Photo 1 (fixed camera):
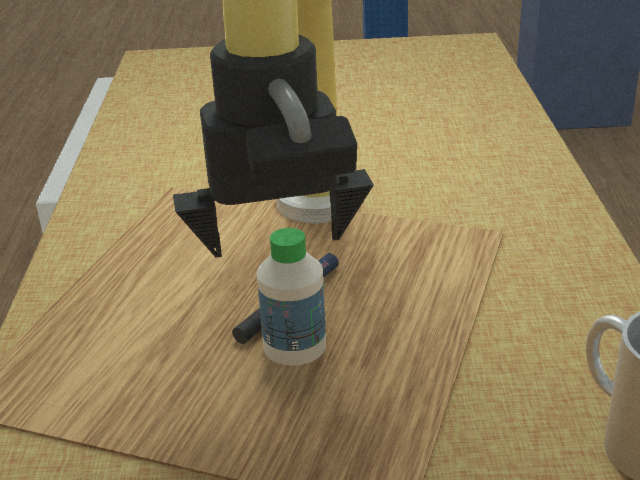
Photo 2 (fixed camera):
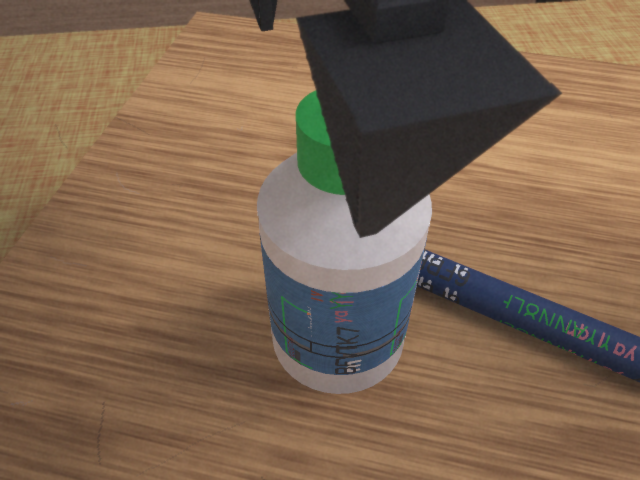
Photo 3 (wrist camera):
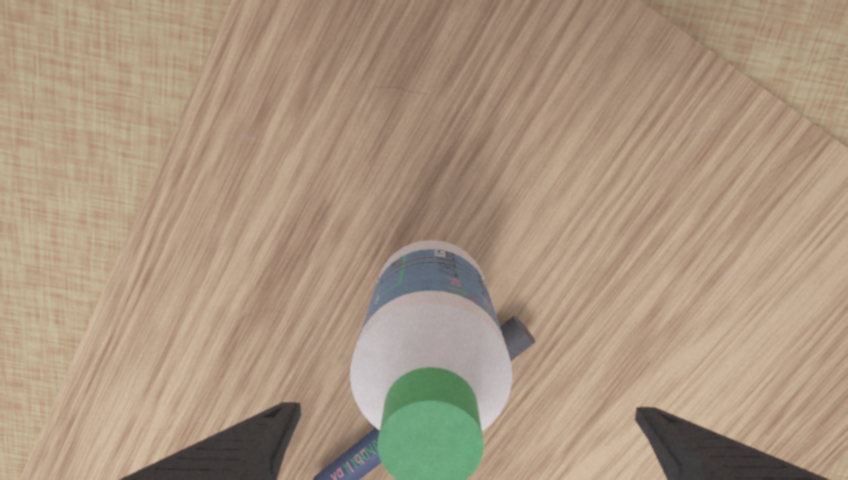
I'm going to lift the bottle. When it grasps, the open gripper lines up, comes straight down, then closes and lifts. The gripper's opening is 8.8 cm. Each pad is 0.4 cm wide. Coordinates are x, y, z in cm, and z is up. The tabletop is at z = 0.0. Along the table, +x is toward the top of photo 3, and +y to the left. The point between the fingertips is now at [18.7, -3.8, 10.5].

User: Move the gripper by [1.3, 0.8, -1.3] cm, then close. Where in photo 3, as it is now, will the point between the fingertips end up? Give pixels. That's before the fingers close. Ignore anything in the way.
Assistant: [436, 342]

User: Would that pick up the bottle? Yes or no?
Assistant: No

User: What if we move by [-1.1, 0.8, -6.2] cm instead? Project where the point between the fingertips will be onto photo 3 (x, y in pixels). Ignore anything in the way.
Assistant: [435, 338]
